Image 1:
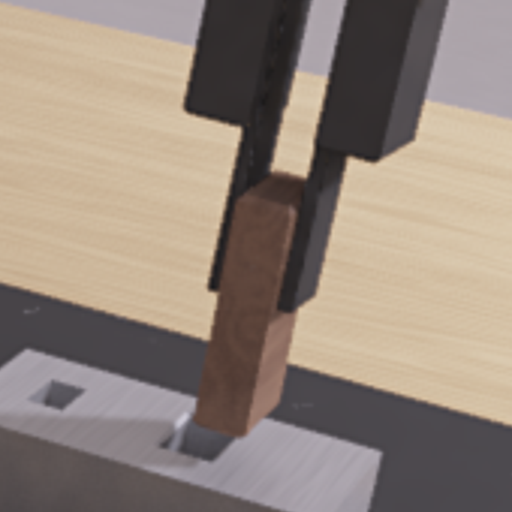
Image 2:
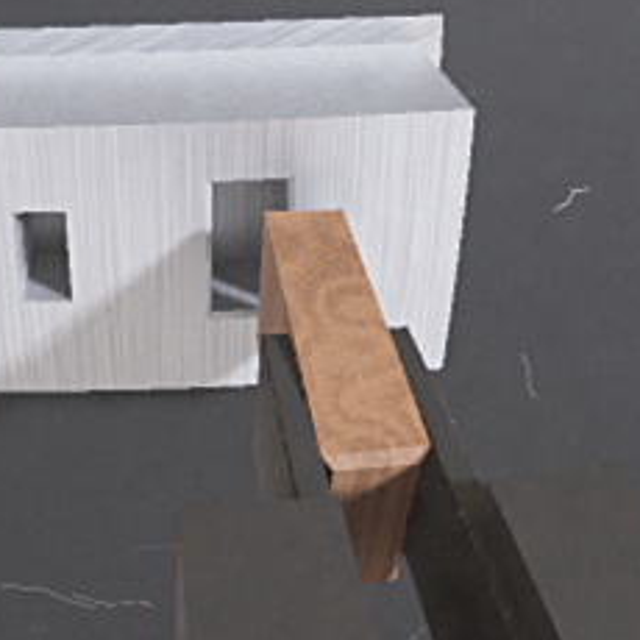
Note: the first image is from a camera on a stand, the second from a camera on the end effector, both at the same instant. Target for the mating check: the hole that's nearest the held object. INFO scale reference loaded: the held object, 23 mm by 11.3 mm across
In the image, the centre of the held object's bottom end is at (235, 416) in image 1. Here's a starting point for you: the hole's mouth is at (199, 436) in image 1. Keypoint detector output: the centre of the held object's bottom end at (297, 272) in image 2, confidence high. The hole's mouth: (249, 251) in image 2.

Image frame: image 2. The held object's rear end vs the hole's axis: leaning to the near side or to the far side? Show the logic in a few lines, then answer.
If it were straight, the held object would be seen about 34° from end-on
It's seen about 36° from end-on
Its rear end leans 36 - 34 = 2° to the far side, so its tip points to the near side
Final answer: Far side
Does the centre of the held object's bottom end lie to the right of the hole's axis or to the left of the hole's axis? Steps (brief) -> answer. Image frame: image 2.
Tip at (297, 272), hole at (249, 251)
Gap along the axis ≈ 6.4 mm
Pushed straight in, it lands at (290, 250)
Its miss has a component of 40.1 px right
Scale that way ≈ 6.54 px/mm
Offset = 40.1 / 6.54 = 6.1 mm
Final answer: Right
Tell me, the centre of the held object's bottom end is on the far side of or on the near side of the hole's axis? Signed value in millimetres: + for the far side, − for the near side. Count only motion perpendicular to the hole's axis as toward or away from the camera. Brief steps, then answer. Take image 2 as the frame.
Image 2: tip at (297, 272), hole at (249, 251)
Image 1: tip at (235, 416), hole at (199, 436)
Let g be the gap along the axis, d the offset away from image 2's camera, and s the offset to the right in image 2
s ≈ 6.1 mm
In image 2 it looks 4.6 mm out along the axis: 0.53 g + 0.85 d - 0.03 s = 4.6
In image 1 it looks 5.5 mm out along the axis: 0.94 g - 0.34 d = 5.5
Solving: g = 6.4 mm, d = 1.6 mm
Final answer: 1.6
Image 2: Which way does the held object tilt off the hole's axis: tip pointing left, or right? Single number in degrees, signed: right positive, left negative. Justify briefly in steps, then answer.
Tip at (297, 272)
30 mm back along its center line: (333, 409)
If it were straight, that would be at (334, 400)
The difference has a component of 2.9 px left
At about 8.28 px/mm, that's 2.9 / 8.28 = 0.4 mm
Its rear end leans asin(0.4 / 30) = 1° that way, so its tip points right
Final answer: 1
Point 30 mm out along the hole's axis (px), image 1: (229, 299)
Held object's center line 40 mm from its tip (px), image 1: (272, 233)
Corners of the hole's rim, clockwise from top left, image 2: (212, 186), (289, 182), (284, 311), (212, 315)
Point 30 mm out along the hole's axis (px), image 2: (275, 371)
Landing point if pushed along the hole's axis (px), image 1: (228, 445)
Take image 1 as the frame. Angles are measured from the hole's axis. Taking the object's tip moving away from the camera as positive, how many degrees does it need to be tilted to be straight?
-3°
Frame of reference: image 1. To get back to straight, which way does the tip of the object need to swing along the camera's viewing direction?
Toward the camera
